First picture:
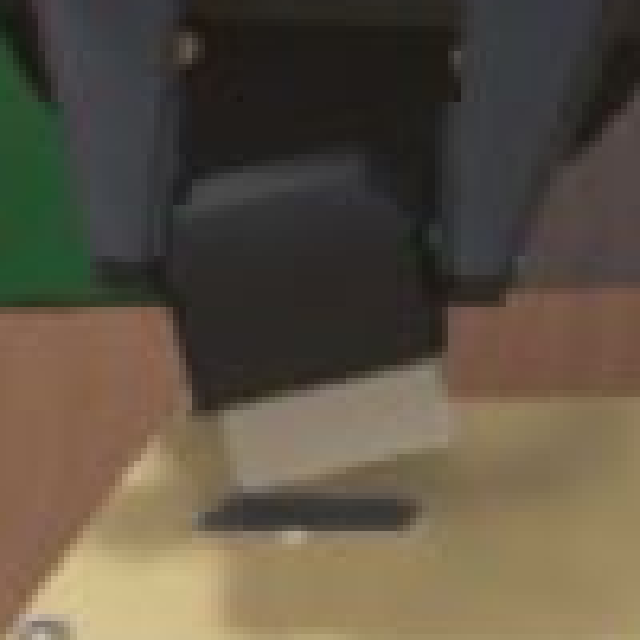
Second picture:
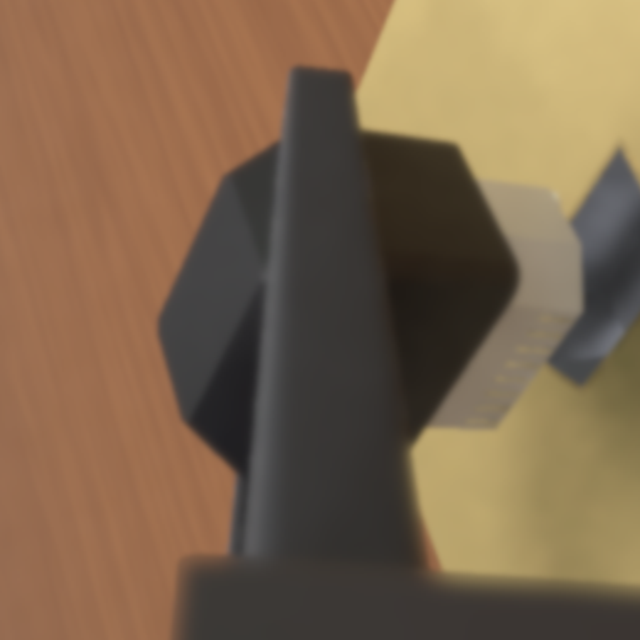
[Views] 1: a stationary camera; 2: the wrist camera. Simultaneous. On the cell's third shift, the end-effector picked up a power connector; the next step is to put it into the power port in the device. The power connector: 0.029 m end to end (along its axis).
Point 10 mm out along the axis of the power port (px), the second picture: (490, 294)
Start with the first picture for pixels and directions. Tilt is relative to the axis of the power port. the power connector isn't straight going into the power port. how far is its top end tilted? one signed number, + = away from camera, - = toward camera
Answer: -3.3°
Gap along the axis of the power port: 6.2 mm
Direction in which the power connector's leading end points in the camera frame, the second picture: [0.88, 0.06, 0.47]
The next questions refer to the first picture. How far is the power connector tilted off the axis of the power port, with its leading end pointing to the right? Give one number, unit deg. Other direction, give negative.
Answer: 10.6
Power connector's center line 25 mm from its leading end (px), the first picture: (286, 216)
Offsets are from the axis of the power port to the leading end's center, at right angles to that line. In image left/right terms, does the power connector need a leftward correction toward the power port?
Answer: Yes
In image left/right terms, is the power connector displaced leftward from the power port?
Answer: No
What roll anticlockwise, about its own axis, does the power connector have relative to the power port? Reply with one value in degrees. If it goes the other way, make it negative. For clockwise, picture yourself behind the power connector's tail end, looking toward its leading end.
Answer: 8.2
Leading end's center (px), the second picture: (515, 324)
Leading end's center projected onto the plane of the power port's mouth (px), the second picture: (576, 316)
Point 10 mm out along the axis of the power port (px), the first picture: (303, 415)
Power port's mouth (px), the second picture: (592, 282)
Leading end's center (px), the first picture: (347, 449)
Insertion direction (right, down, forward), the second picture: [0.92, -0.11, 0.39]
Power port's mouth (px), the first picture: (310, 513)
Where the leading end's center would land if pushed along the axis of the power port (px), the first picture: (351, 510)
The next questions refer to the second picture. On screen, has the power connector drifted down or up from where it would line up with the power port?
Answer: Down
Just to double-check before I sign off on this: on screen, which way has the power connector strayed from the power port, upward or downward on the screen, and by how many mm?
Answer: Downward, 2.8 mm
